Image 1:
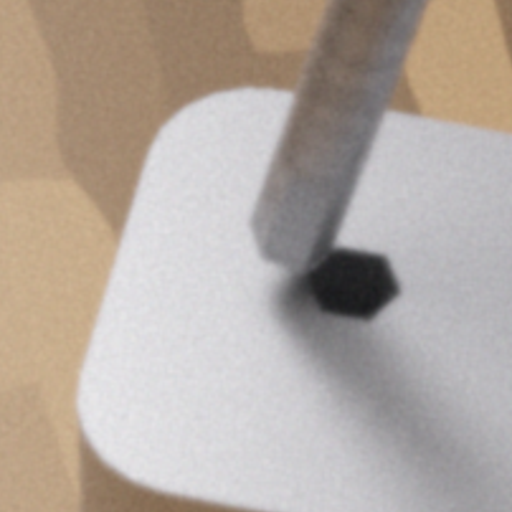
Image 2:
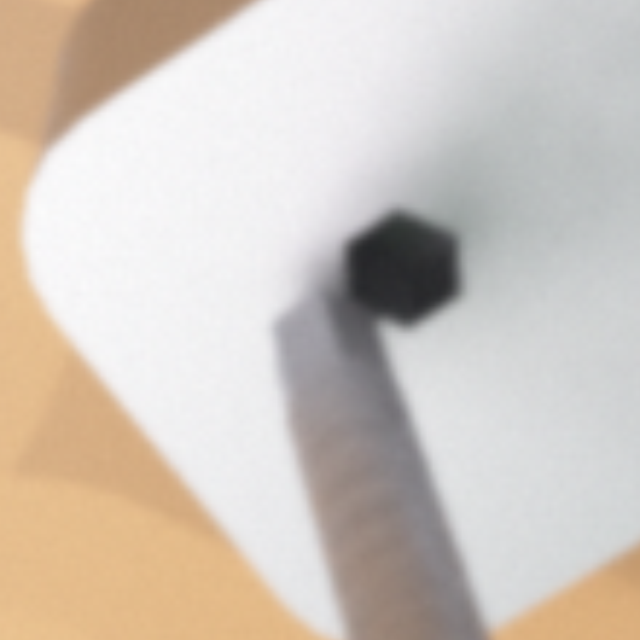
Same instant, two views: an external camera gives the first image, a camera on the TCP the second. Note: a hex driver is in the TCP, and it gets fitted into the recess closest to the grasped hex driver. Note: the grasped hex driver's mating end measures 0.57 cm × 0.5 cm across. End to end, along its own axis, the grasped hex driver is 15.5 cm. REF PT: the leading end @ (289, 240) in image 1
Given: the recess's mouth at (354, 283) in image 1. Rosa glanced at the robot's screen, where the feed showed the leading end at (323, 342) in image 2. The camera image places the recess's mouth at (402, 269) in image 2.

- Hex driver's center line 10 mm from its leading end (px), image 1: (322, 149)
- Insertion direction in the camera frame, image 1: [0.00, 0.54, 0.84]
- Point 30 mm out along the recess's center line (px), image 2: (388, 570)
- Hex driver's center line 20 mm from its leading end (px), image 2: (372, 498)
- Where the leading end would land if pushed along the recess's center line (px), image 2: (325, 315)
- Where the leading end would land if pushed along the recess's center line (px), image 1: (287, 268)
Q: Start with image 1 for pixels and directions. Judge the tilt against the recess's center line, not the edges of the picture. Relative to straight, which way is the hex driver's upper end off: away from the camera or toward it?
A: Its upper end is off toward the camera.
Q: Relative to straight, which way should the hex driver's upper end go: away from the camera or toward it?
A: Its upper end should go away from the camera.
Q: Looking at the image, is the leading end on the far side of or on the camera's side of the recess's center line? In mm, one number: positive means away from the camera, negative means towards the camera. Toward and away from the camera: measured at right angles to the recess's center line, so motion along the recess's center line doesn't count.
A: 0.9
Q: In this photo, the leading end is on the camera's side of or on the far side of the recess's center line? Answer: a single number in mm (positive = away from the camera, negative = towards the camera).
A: 0.9
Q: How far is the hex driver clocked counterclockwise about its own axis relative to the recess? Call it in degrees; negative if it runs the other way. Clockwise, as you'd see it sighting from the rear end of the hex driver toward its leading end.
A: -1
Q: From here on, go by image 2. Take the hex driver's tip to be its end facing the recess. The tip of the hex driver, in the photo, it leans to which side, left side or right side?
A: left
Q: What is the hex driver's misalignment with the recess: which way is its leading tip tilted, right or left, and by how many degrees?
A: Left, 8 degrees
